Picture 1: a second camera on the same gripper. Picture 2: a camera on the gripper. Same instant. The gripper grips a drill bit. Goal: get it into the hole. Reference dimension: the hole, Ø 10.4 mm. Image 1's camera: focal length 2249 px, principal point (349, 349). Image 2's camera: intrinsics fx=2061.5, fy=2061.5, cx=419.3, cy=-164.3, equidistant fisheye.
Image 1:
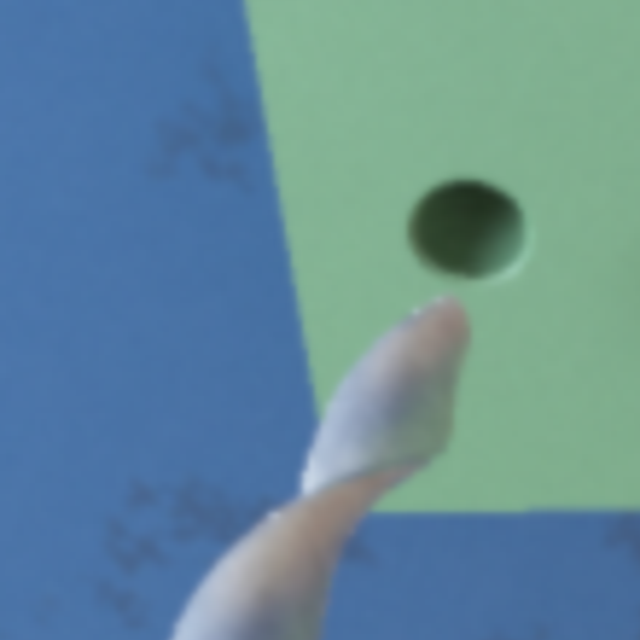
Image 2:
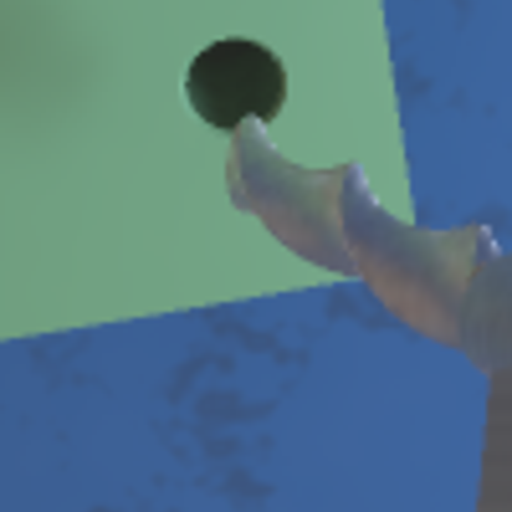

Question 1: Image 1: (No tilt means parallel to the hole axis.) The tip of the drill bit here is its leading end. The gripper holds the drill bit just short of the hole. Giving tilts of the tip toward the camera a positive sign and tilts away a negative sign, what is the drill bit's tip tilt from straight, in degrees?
+10°
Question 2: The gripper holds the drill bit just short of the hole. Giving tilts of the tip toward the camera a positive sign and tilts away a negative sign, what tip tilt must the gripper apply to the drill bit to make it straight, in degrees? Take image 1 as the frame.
-10°
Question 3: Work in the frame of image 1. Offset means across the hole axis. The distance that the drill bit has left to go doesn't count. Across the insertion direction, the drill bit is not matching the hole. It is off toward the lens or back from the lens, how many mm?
Toward the lens, 1.4 mm.
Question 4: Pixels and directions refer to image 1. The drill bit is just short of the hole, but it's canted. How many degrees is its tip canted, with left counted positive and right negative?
-15°
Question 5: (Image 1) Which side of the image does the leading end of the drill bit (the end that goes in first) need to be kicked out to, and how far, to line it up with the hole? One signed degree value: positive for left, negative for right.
15°
